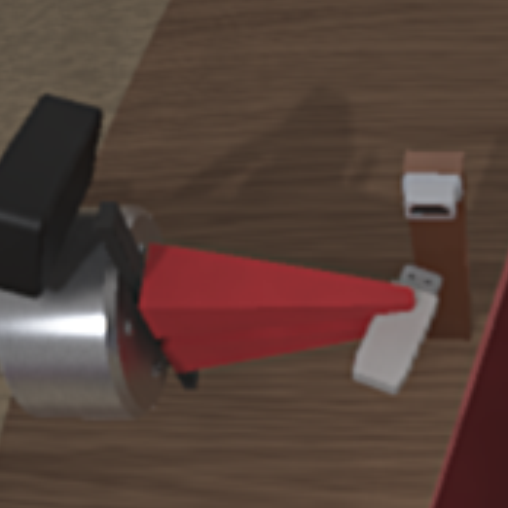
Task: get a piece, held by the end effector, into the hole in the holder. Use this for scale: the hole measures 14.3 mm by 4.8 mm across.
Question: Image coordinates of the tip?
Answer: [423, 272]
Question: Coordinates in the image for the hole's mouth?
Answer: [429, 210]
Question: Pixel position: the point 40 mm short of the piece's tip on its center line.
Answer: [381, 368]
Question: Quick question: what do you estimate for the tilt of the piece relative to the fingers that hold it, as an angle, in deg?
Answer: 67°
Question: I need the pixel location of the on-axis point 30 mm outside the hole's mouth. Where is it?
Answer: [421, 275]
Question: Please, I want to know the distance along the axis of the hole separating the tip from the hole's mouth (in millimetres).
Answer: 25 mm
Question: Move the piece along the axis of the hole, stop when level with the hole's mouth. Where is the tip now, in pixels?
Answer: [430, 218]
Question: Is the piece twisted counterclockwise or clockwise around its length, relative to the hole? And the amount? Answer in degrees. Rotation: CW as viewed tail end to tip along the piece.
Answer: Hard to tell from this view: somewhere between 17° clockwise and 11° counterclockwise. A closer look or another angle would help.
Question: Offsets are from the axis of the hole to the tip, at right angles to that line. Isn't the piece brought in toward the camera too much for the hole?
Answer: No
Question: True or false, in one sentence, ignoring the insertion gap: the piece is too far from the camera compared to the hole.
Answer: True, it is too far from the camera.
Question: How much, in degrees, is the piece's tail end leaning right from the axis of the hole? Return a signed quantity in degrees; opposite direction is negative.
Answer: -15
